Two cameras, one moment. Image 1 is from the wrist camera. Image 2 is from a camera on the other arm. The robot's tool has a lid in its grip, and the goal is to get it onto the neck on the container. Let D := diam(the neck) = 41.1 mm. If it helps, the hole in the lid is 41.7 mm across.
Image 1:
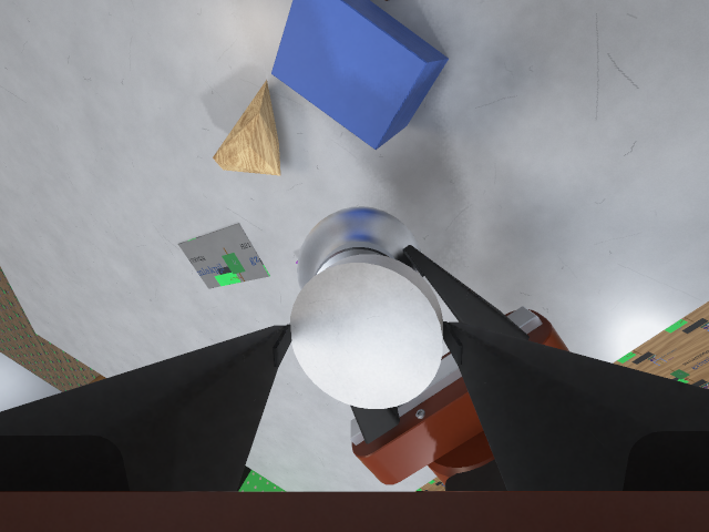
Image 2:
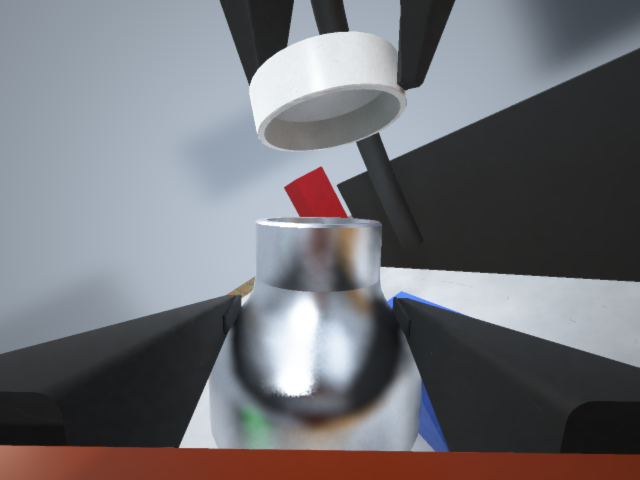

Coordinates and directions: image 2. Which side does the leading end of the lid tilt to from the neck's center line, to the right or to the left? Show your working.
Leading end at (331, 126)
10 mm back along its center line: (325, 94)
If it were straight, that would be at (332, 92)
The difference has a component of 6.8 px to the left
At about 3.26 px/mm, that's 6.8 / 3.26 = 2.1 mm
Its tail end leans asin(2.1 / 10) = 12° that way, so its leading end points to the right
Answer: right
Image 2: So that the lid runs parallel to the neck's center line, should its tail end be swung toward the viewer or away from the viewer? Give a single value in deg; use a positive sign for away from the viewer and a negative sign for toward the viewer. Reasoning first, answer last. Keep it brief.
Leading end at (331, 126)
10 mm back along its center line: (325, 94)
If it were straight, that would be at (332, 92)
The difference has a component of 1.5 px away from the viewer
At about 1.21 px/mm, that's 1.5 / 1.21 = 1.2 mm
Its tail end leans asin(1.2 / 10) = 7° that way, so its leading end points toward the viewer
Answer: -7
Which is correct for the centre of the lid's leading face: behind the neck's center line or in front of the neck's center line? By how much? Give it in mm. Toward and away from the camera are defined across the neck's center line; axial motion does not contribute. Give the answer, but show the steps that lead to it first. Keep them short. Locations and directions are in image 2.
Image 2: leading end at (331, 126), neck at (318, 220)
Image 1: leading end at (370, 322), neck at (359, 296)
Let g be the gap along the axis, d the offset away from image 2's camera, and s the offset to the right in image 2
s ≈ 3.5 mm
In image 2 it looks 28.9 mm out along the axis: 1.0 g + 0.06 d = 28.9
In image 1 it looks 8.3 mm out along the axis: 0.29 g - 0.74 d - 0.6 s = 8.3
Solving: g = 29.1 mm, d = -2.7 mm
Answer: 2.7 mm in front
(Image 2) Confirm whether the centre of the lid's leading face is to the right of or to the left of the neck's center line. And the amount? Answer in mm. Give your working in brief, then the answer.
Leading end at (331, 126), neck at (318, 220)
Gap along the axis ≈ 29.1 mm
Pushed straight on, it lands at (329, 220)
Its miss has a component of 10.7 px to the right
Scale that way ≈ 3.07 px/mm
Offset = 10.7 / 3.07 = 3.5 mm
Answer: 3.5 mm right
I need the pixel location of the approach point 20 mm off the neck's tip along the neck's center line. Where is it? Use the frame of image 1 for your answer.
(358, 313)
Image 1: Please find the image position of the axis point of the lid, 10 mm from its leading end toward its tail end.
(363, 335)
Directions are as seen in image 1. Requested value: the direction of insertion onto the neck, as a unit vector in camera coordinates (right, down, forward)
[0.03, -0.20, 0.98]
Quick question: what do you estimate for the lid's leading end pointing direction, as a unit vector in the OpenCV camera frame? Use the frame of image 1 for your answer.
[0.27, -0.22, 0.94]
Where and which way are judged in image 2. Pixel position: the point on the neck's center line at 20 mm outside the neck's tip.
(319, 157)
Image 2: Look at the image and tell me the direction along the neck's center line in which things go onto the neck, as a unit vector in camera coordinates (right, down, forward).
[-0.02, 0.99, 0.13]
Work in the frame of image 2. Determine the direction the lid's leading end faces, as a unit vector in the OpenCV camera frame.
[0.19, 0.98, 0.00]
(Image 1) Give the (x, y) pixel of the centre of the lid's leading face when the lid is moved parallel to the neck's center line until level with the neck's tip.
(369, 296)
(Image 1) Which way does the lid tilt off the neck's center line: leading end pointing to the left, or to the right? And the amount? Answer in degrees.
14° right
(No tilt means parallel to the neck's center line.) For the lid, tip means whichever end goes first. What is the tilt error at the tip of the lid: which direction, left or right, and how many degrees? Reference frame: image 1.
Right, 14°
